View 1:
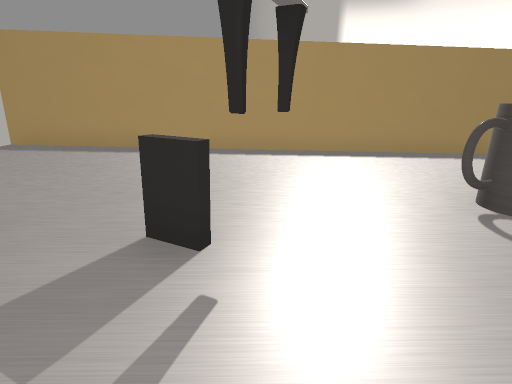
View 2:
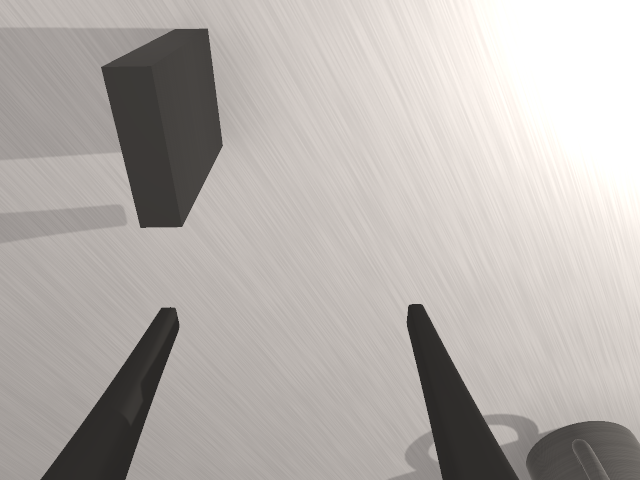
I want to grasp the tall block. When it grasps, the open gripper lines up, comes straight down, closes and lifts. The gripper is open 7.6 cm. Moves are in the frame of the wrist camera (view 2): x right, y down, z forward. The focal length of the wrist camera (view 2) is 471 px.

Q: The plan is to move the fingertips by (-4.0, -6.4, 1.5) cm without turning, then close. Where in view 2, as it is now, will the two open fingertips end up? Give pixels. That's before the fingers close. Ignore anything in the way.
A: (79, 133) and (288, 130)

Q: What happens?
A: It's held firmly, and lifts cleanly.

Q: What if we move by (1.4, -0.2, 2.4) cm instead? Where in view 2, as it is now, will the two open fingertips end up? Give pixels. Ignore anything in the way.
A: (233, 301) and (432, 298)

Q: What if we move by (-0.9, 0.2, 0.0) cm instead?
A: (149, 322) and (379, 319)
